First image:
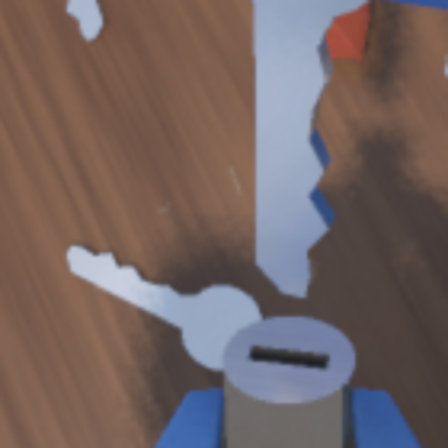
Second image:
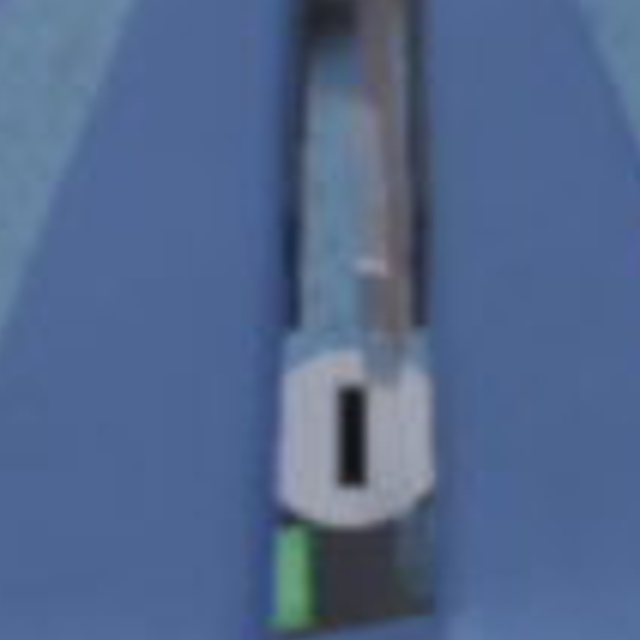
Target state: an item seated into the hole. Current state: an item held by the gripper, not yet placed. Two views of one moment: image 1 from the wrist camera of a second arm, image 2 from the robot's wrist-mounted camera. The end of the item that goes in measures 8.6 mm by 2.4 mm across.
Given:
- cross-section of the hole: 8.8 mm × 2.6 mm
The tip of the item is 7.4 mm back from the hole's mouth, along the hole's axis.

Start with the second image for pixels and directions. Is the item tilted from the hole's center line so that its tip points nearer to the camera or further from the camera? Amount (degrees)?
1° further

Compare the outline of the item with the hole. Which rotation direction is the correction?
Counterclockwise

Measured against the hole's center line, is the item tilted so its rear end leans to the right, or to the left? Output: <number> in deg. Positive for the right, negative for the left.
-3

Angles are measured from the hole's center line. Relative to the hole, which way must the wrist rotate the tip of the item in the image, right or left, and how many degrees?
Left, 3 degrees
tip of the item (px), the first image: [297, 288]
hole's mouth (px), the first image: [288, 357]
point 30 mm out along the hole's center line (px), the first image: [287, 112]
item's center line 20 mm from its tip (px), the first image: [299, 129]
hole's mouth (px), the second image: [351, 434]
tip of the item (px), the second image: [384, 374]
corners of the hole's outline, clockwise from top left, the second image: [334, 383], [368, 382], [368, 488], [333, 489]
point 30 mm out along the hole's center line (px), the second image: [350, 150]
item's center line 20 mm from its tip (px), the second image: [373, 188]
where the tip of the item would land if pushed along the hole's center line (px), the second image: [384, 439]
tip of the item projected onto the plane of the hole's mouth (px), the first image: [297, 343]

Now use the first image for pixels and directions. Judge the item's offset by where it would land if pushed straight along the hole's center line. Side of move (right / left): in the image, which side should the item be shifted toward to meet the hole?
Left
